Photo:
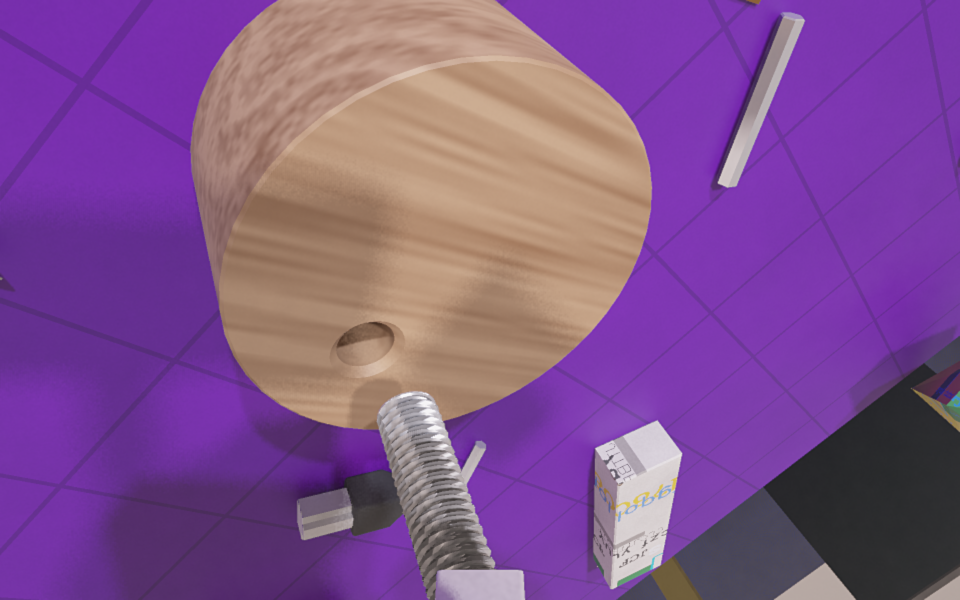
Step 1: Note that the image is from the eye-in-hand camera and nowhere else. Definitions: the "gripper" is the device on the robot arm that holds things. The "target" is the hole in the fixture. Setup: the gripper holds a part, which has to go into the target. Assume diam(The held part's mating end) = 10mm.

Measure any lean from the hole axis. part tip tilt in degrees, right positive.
4
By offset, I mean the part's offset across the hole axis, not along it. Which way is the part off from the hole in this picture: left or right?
right
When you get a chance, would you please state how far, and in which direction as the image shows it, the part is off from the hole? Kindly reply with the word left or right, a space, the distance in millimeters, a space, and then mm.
right 2.0 mm
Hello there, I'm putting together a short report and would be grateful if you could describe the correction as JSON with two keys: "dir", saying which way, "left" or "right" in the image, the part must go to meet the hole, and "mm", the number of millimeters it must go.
{"dir": "left", "mm": 2.0}
